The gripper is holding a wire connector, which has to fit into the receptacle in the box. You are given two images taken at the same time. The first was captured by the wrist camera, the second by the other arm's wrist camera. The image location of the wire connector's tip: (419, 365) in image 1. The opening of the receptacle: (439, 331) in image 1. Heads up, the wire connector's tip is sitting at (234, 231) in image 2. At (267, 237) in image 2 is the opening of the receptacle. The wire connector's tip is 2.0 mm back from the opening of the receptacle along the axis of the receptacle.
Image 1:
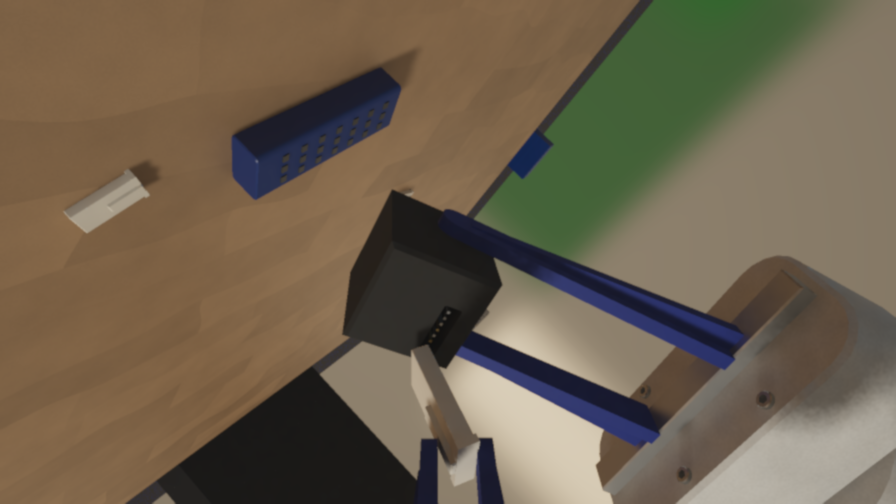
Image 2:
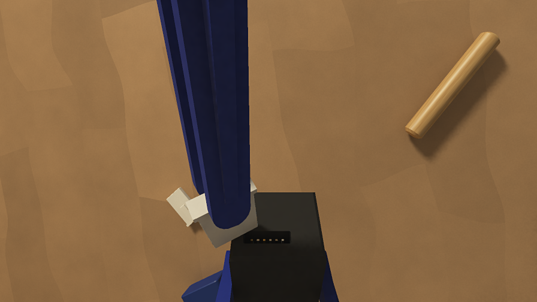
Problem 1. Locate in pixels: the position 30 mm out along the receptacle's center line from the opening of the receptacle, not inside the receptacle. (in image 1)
(451, 426)
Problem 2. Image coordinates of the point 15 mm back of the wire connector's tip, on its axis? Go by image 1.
(442, 413)
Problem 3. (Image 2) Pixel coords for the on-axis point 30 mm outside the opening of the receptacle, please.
(266, 165)
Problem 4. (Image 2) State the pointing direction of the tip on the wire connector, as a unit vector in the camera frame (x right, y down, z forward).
[0.01, 0.53, 0.85]
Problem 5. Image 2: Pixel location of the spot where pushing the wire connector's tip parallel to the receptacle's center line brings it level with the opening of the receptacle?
(234, 235)
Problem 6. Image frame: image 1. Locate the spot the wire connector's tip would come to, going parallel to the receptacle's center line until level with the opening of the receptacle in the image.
(418, 359)
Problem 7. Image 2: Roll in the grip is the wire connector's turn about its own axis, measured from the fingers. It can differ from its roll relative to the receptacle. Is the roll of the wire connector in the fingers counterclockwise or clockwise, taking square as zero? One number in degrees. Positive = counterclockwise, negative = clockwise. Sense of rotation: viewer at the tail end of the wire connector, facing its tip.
-3
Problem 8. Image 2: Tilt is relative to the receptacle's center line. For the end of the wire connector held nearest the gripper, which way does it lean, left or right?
left
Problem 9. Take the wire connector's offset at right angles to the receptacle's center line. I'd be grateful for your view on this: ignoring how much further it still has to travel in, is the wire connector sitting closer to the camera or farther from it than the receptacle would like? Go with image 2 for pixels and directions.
farther
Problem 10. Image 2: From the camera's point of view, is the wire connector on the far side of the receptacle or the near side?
The far side
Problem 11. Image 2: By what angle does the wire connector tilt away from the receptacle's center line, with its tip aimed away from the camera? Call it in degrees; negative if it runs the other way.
21
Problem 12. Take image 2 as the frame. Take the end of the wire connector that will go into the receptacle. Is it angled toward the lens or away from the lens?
Away from the lens
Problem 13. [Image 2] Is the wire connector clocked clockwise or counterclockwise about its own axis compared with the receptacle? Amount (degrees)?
Counterclockwise, 28 degrees
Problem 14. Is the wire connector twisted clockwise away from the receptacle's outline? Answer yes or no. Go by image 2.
No
